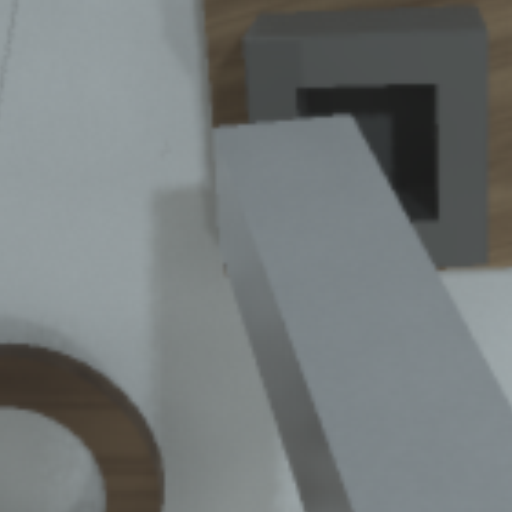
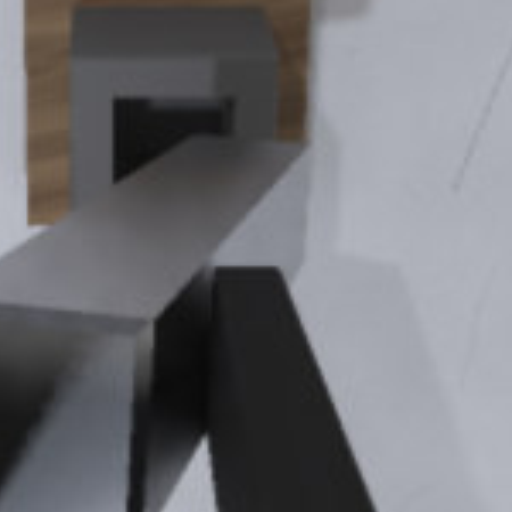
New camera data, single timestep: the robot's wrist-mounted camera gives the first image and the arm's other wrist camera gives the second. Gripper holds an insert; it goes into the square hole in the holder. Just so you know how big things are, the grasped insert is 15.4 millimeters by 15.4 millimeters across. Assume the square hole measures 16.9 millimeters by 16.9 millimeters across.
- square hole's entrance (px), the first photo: [368, 155]

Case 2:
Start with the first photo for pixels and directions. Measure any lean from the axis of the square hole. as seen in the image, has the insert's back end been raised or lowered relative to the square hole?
it's been lowered.

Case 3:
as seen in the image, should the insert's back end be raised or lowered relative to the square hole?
it should be raised.
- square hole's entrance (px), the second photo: [173, 154]
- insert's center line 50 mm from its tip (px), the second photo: [172, 278]
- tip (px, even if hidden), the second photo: [250, 196]
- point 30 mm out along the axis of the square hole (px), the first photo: [364, 220]
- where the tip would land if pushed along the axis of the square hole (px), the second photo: [241, 157]
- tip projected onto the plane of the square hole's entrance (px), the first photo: [290, 154]
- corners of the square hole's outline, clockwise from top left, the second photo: [112, 97], [234, 97], [232, 209], [112, 210]

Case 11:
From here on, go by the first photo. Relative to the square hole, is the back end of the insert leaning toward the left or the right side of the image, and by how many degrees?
Toward the right side, 15.0 degrees

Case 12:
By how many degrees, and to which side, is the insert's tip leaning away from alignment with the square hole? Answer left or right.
15.0 degrees, left
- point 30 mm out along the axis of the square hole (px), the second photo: [184, 251]

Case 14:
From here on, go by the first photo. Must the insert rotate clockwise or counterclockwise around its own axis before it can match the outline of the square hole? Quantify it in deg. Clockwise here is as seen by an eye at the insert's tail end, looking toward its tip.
counterclockwise, 1.2°
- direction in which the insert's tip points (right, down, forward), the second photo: [0.21, -0.01, 0.98]

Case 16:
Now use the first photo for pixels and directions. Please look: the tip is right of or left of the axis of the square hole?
left
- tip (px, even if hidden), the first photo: [282, 179]
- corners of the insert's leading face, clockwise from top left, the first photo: [221, 131], [340, 119], [339, 225], [226, 237]
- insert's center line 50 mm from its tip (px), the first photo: [396, 446]
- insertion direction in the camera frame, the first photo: [0.03, -0.39, 0.92]
